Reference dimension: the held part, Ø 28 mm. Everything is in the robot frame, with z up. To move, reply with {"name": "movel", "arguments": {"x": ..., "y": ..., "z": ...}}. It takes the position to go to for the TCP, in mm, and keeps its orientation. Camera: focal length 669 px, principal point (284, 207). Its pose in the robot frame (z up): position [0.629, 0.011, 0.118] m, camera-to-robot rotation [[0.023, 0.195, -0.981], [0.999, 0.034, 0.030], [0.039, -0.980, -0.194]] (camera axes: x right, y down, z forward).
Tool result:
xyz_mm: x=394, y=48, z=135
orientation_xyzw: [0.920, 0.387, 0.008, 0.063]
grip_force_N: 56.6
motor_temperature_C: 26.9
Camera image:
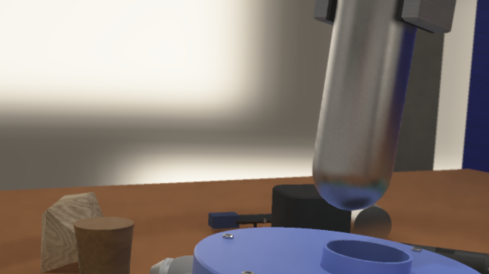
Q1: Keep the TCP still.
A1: {"name": "movel", "arguments": {"x": 394, "y": 48, "z": 135}}
